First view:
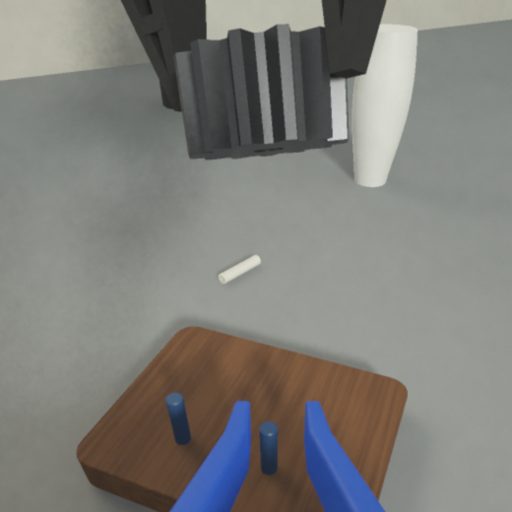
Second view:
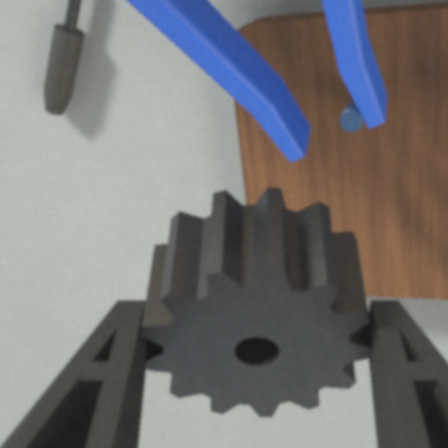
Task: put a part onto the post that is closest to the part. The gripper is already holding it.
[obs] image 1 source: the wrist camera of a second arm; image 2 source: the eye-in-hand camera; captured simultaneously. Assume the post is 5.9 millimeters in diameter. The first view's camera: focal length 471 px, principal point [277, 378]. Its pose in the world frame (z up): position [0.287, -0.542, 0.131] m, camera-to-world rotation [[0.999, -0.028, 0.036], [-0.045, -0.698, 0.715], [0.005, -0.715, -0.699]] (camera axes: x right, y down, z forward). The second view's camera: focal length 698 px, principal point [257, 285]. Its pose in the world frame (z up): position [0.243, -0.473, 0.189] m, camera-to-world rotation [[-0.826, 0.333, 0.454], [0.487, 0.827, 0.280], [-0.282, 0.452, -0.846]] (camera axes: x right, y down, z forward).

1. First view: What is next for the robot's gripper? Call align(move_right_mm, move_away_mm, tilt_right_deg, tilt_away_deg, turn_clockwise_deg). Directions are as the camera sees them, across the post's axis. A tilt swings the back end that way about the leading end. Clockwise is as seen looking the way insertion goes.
align(-0.7, -1.3, 5, -23, 0)
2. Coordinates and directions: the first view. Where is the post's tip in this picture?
[268, 427]
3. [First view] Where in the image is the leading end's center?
[268, 150]
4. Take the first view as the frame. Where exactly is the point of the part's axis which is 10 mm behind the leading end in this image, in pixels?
[263, 91]
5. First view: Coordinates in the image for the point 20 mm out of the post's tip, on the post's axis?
[268, 382]
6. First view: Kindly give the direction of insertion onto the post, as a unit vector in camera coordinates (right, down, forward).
[0.00, 0.72, 0.70]
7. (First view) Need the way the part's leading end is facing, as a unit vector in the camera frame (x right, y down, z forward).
[0.10, 0.93, 0.36]
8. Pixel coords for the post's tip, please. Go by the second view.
[350, 121]
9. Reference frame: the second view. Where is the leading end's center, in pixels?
[256, 269]
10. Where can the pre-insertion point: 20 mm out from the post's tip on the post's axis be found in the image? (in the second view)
[335, 143]
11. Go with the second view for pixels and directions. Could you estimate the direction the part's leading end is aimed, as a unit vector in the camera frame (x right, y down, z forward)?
[0.00, -0.71, 0.70]
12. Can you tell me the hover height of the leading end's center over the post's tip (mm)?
83.0 mm
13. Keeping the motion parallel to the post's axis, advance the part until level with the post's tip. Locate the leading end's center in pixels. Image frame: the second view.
[350, 127]
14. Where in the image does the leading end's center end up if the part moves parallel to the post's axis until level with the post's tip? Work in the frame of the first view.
[270, 424]
